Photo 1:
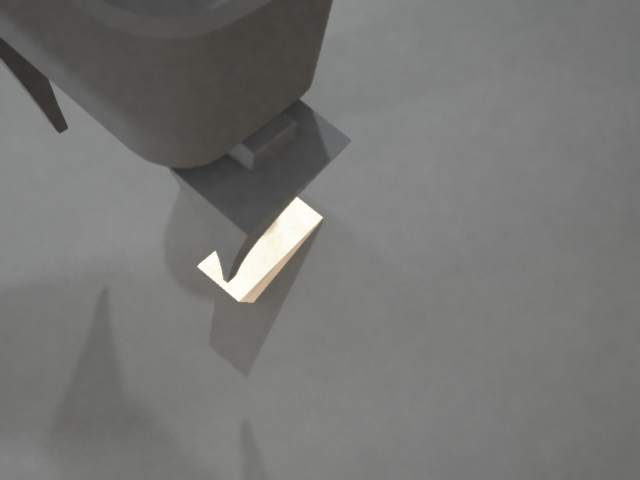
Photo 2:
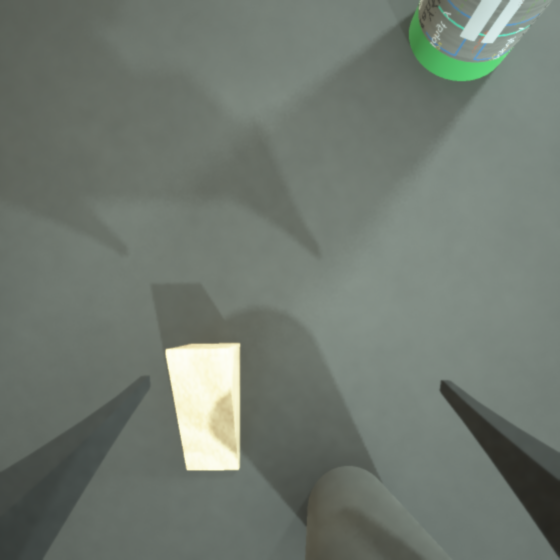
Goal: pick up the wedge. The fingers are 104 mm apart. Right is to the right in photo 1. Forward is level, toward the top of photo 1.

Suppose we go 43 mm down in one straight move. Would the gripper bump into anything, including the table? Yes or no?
Yes
